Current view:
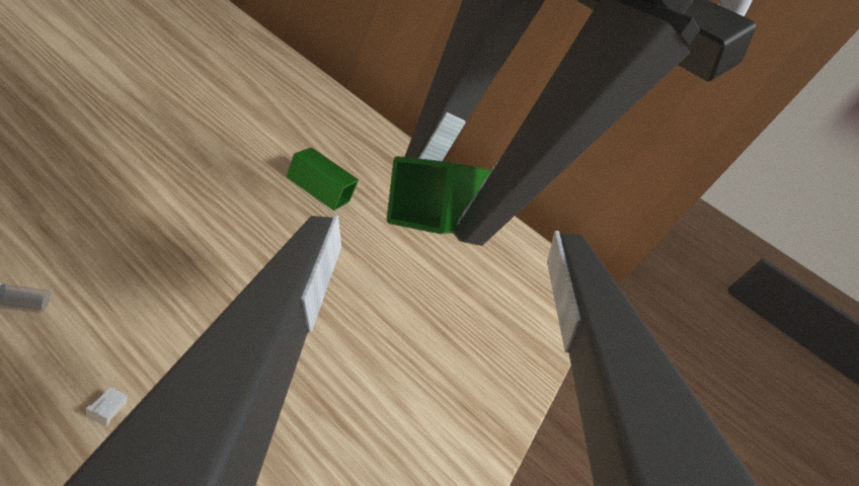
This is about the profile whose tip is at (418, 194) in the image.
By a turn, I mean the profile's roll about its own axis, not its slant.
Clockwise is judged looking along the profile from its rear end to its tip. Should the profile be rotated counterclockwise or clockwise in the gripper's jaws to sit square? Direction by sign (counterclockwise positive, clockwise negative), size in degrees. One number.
28
